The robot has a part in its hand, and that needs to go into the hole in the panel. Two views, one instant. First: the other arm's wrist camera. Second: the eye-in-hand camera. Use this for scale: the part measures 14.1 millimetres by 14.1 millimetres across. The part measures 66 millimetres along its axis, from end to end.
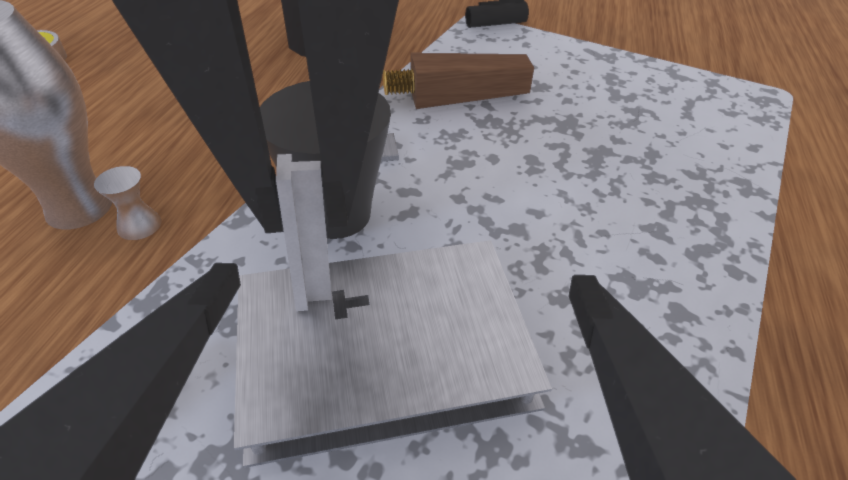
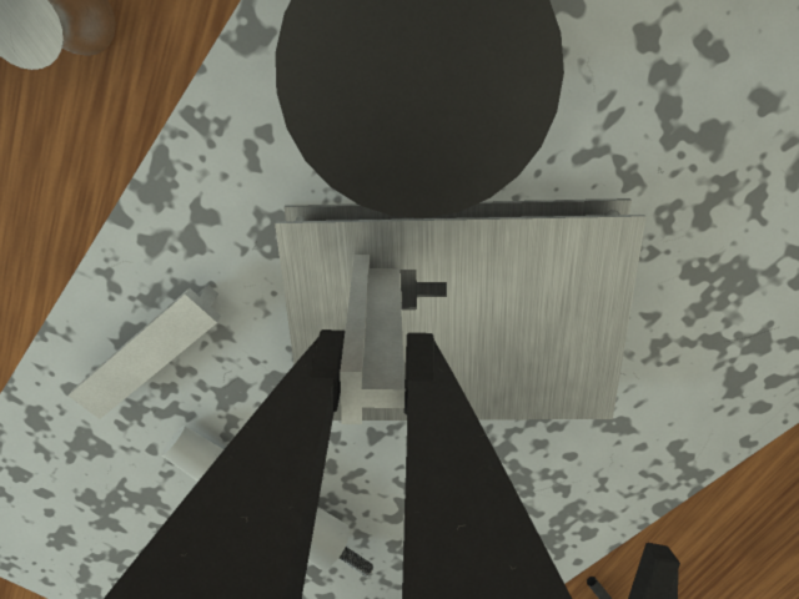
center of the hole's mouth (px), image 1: x=351, y=302
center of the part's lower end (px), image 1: x=313, y=296
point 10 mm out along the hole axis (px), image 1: x=349, y=286
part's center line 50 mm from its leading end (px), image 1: x=302, y=202
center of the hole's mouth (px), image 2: x=423, y=289
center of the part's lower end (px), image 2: x=377, y=275
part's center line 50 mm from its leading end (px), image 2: x=374, y=361
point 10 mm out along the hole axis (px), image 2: x=423, y=304
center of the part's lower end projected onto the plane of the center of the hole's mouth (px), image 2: x=377, y=274
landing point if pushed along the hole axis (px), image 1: x=314, y=297
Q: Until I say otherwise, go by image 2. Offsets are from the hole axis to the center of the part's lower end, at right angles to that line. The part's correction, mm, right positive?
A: 15.1 mm
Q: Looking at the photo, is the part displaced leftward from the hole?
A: Yes
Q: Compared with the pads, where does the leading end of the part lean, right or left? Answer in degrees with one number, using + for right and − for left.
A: -2.7
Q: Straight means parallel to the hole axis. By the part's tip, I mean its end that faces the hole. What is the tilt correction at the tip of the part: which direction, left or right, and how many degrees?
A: Right, 2.6°
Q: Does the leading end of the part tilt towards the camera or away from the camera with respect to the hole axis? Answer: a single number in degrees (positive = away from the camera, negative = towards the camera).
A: +1.7
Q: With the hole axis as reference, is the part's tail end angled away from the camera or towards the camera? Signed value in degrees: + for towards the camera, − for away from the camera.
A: +1.7
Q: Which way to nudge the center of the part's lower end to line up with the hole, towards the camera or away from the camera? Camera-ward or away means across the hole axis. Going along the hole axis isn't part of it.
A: away
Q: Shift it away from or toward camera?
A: Away
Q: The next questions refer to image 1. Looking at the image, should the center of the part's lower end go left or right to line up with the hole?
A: right
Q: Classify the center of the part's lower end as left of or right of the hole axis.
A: left
